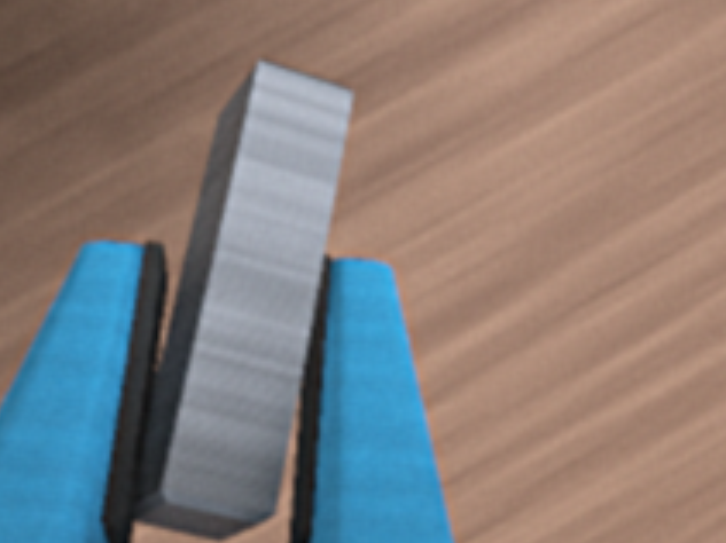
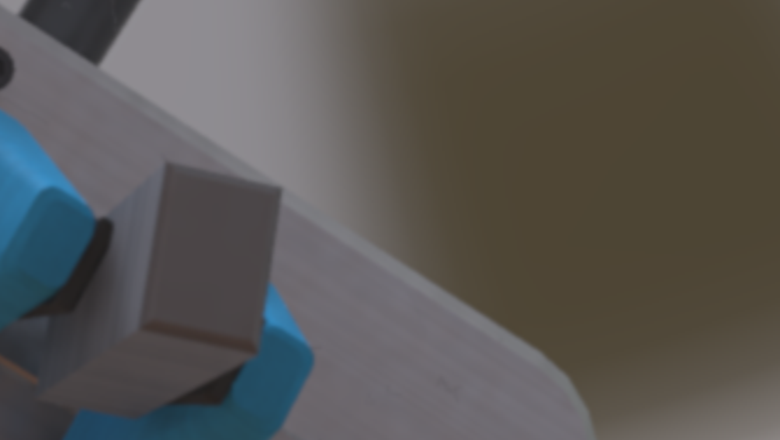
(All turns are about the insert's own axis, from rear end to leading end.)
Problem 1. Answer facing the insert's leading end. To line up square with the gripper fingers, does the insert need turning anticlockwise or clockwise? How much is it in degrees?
clockwise, 18°

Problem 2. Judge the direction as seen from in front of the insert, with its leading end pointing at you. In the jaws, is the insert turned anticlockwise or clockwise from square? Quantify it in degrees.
anticlockwise, 18°
